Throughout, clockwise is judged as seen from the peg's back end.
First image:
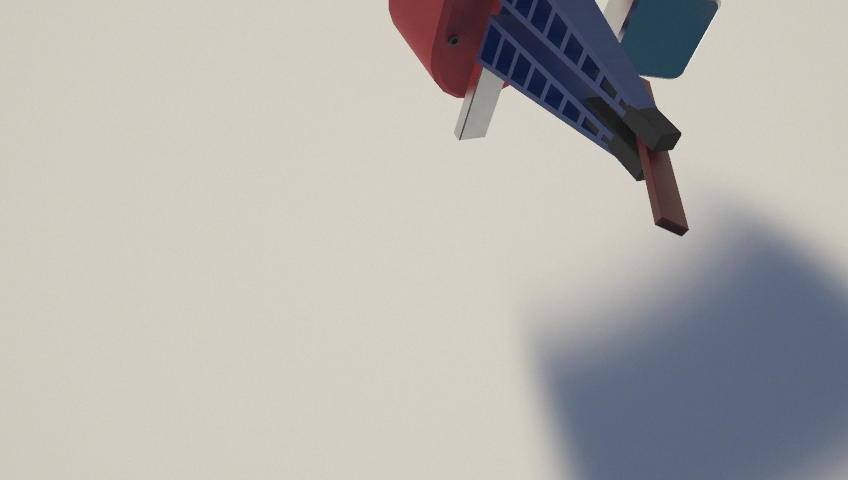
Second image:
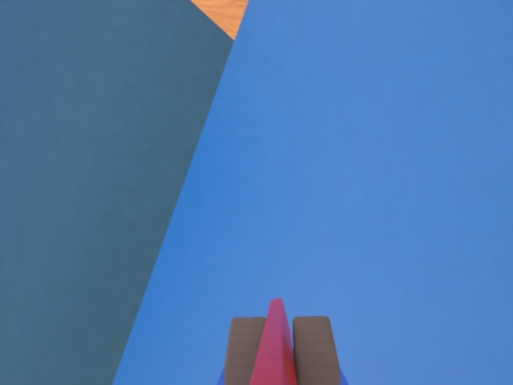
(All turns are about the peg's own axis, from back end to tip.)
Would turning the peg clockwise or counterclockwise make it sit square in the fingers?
clockwise

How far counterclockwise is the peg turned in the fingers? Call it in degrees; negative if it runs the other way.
+13
